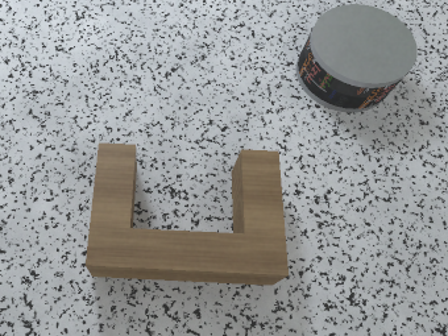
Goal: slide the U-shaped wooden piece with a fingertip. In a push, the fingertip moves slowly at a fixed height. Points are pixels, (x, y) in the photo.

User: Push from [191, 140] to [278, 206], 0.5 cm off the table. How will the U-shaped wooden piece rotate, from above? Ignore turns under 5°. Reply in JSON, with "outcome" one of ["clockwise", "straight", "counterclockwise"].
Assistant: {"outcome": "clockwise"}
